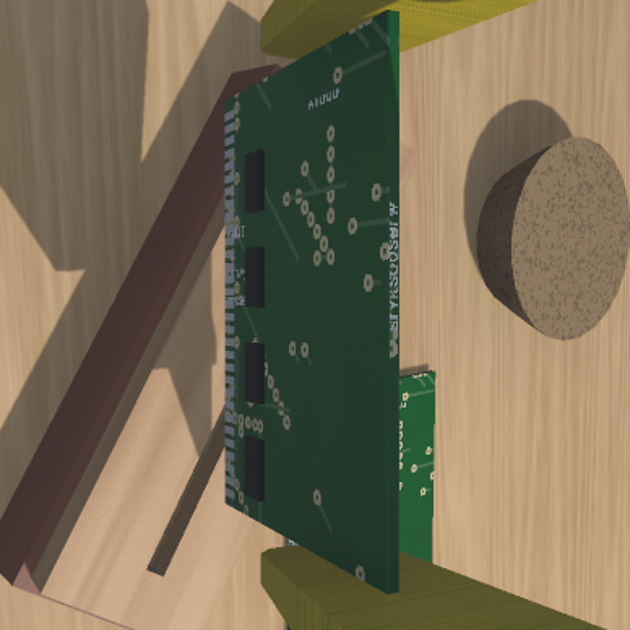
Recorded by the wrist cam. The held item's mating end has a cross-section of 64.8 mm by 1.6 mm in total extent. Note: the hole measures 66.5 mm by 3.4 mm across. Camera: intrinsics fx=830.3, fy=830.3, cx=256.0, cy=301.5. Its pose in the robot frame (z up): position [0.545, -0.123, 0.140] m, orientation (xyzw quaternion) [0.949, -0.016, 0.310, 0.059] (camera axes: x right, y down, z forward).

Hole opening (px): (242, 387)
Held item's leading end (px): (228, 302)
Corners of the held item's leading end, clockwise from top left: (224, 108), (233, 109), (233, 494), (224, 495)
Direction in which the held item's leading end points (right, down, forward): [-0.42, 0.00, 0.91]
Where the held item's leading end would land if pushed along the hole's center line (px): (216, 302)
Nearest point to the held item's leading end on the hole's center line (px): (255, 390)

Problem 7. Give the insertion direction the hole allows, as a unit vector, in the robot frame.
[0.19, -0.11, -0.98]

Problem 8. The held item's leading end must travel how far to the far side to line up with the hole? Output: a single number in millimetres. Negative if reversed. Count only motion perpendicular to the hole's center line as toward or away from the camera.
6.7

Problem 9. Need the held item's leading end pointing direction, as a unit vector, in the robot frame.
[0.19, -0.11, -0.98]

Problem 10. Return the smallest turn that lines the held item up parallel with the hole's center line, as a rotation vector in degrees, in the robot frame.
[0, 0, 0]

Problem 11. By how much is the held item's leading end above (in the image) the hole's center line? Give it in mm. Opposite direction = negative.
13.8

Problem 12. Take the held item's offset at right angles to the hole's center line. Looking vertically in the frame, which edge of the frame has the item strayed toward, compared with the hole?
The top edge

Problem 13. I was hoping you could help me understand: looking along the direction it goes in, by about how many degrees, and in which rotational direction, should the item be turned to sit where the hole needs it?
27.9° clockwise

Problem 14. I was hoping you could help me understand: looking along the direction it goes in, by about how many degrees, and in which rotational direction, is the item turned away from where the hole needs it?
27.9° counterclockwise

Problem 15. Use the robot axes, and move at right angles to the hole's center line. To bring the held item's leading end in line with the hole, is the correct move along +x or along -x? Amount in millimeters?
+x, 3.8 mm

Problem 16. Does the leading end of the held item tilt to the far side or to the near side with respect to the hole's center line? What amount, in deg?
0.0°
